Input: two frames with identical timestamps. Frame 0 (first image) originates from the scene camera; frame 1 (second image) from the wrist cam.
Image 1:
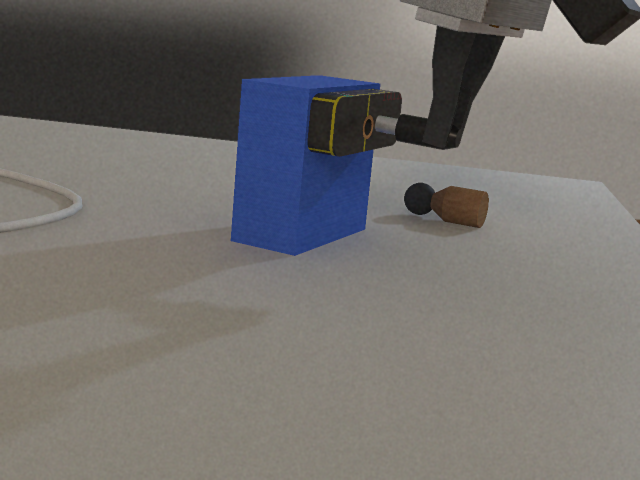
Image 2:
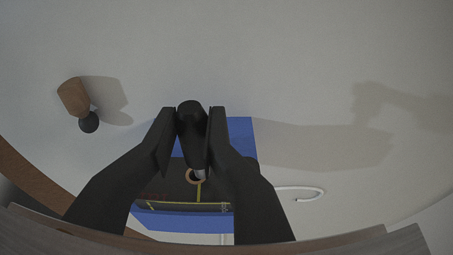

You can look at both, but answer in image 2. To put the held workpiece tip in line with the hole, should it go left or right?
Left

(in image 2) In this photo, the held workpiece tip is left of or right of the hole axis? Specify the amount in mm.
Right, 3.8 mm

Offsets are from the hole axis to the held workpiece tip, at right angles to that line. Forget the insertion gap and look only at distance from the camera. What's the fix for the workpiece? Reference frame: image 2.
Move it away from the camera.

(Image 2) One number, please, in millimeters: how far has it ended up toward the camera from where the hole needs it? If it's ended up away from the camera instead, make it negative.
+4.4 mm
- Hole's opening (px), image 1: (368, 127)
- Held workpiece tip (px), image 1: (376, 123)
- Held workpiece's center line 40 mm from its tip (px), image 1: (447, 136)
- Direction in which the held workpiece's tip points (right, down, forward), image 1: [-0.89, -0.22, 0.40]
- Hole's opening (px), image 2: (196, 174)
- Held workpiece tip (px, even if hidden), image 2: (202, 174)
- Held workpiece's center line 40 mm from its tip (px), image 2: (191, 118)
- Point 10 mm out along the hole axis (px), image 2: (194, 165)
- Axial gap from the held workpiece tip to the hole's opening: 6.5 mm
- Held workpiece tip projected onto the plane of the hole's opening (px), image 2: (203, 179)
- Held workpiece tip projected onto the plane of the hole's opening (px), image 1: (365, 121)

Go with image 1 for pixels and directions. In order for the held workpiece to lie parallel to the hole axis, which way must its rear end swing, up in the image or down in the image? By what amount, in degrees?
Up, 2°

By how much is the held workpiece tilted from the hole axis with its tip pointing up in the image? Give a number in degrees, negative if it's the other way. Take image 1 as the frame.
2
